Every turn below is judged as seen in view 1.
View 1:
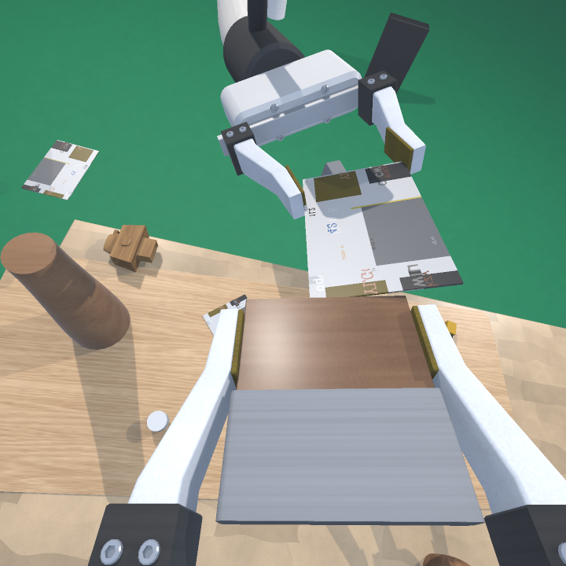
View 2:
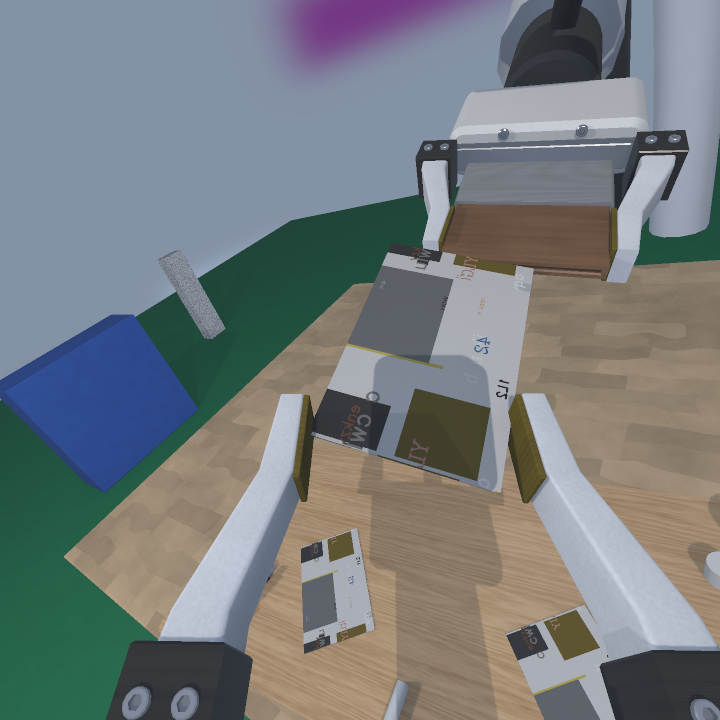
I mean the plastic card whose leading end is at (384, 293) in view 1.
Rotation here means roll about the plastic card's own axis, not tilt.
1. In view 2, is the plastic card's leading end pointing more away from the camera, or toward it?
Away
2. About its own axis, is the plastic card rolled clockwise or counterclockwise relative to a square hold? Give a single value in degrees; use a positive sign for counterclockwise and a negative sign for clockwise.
-1
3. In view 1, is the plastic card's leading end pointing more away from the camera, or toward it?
Toward
